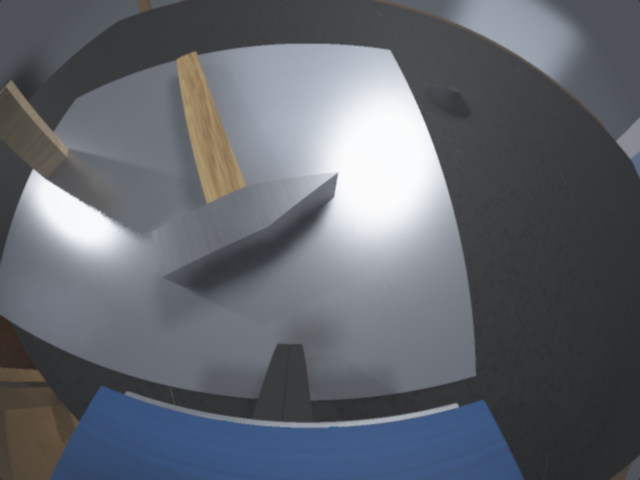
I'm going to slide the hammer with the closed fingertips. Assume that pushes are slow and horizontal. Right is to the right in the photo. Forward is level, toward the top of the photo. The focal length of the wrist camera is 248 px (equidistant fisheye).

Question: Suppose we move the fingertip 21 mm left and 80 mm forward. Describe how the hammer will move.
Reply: It slides, and turns counterclockwise by about 20° (seen from above).

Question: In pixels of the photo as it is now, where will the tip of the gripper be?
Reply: (260, 206)

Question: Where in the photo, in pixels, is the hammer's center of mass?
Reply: (226, 207)

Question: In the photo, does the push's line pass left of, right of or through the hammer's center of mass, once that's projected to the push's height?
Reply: Right of it
